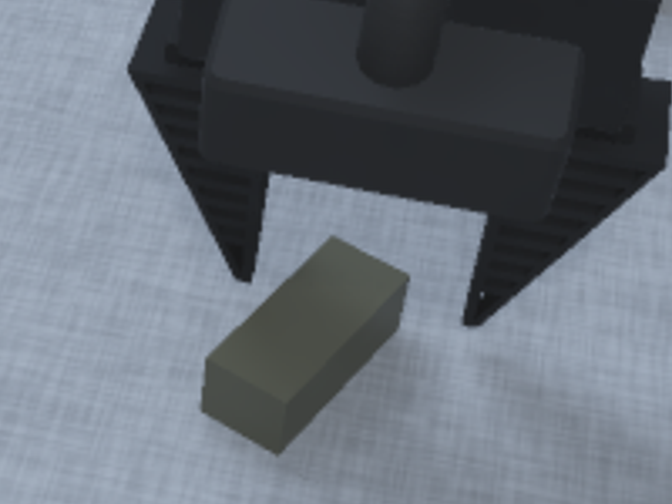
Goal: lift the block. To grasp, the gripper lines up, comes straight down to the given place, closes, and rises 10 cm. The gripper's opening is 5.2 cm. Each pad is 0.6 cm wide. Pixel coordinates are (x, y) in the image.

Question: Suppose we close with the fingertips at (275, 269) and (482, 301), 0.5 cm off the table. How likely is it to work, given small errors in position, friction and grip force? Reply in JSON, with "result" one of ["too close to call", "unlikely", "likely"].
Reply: {"result": "unlikely"}
